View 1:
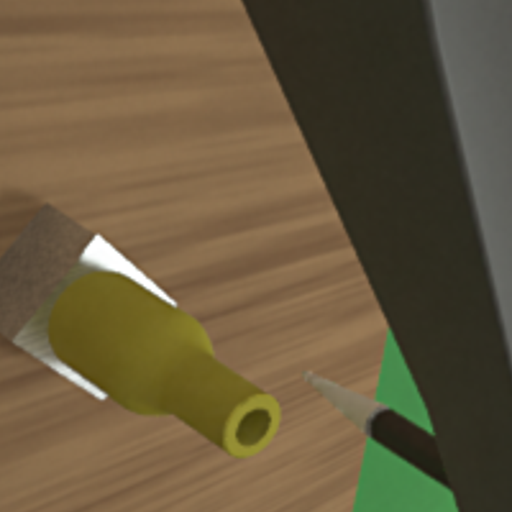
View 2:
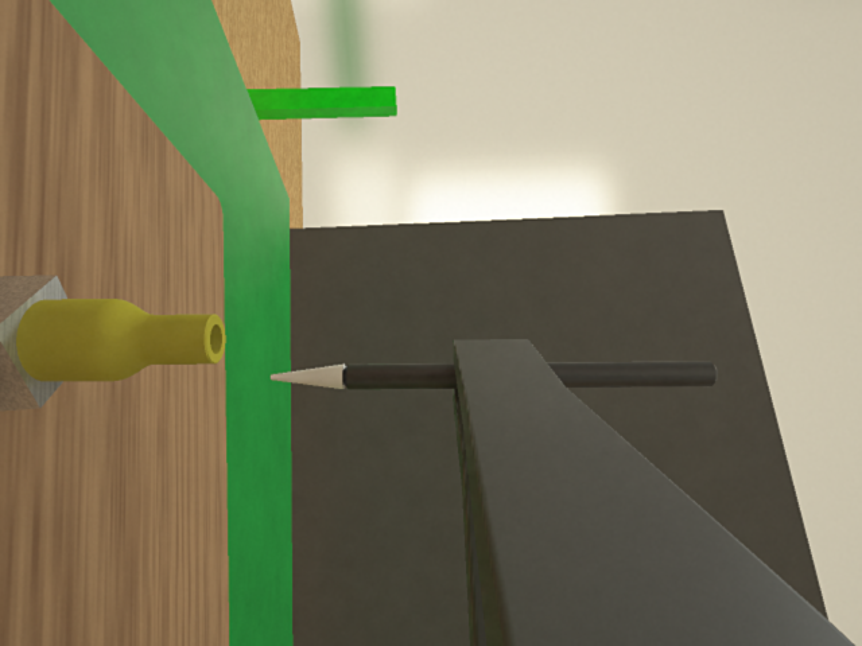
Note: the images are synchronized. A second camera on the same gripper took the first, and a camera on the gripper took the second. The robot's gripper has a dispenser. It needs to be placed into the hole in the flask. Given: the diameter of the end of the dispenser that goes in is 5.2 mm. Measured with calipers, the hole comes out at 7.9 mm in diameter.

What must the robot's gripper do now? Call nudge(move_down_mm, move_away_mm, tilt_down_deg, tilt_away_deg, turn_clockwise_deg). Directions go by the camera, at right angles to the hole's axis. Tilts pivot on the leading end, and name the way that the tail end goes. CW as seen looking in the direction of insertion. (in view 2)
nudge(-9.0, 27.1, 0, 0, 0)
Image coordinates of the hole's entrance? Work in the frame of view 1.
(253, 427)
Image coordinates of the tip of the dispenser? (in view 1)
(304, 373)
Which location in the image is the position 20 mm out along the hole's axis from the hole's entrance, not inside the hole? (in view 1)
(332, 481)
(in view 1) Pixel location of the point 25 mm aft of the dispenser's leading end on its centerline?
(428, 453)
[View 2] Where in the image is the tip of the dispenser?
(271, 377)
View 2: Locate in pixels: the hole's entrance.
(216, 339)
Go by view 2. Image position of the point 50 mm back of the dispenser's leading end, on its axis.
(509, 375)
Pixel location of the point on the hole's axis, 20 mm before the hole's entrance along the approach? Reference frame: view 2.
(292, 338)
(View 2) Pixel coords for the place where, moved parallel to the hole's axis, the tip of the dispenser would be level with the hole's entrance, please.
(163, 378)
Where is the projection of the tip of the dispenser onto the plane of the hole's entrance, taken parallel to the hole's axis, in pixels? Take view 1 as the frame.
(202, 308)
